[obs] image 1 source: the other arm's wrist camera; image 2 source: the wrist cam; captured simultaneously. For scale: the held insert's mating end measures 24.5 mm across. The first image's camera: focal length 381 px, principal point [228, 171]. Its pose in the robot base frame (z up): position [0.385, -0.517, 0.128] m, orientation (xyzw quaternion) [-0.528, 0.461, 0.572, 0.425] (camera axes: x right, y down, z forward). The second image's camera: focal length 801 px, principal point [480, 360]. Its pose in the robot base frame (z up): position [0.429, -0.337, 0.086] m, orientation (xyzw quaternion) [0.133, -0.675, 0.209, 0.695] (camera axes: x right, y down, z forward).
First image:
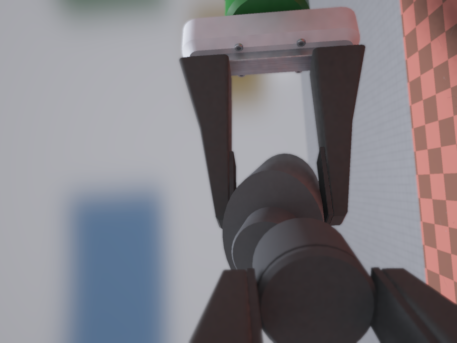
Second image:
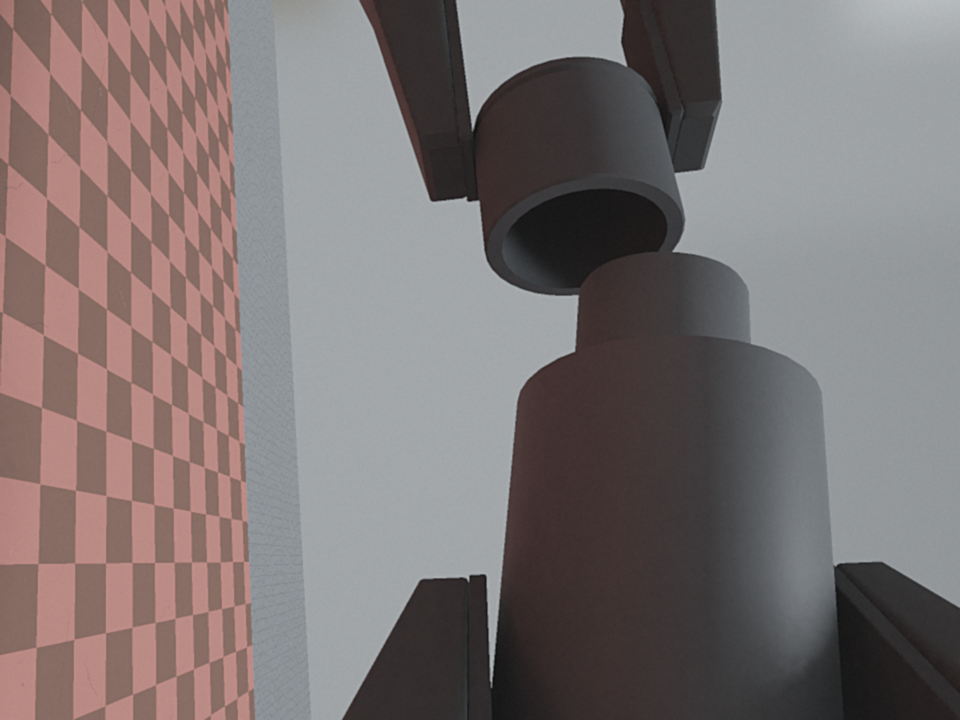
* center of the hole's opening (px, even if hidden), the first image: [301, 263]
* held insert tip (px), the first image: [266, 255]
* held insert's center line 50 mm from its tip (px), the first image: [279, 217]
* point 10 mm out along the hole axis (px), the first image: [296, 250]
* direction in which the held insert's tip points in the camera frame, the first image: [-0.22, 0.14, -0.97]
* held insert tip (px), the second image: [661, 292]
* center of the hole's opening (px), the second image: [584, 243]
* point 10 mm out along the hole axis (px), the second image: [594, 298]
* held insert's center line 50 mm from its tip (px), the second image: [656, 649]
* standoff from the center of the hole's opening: 9.3 mm
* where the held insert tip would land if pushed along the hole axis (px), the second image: [650, 241]
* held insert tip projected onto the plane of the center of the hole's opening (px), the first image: [268, 268]
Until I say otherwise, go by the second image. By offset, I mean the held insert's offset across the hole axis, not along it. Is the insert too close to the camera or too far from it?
Too far
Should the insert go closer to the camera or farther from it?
Closer
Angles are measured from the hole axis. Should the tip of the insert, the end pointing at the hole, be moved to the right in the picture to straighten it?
No
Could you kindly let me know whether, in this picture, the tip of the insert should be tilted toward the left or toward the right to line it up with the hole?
The tip should be tilted toward the left.
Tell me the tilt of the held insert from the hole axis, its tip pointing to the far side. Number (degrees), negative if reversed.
-2
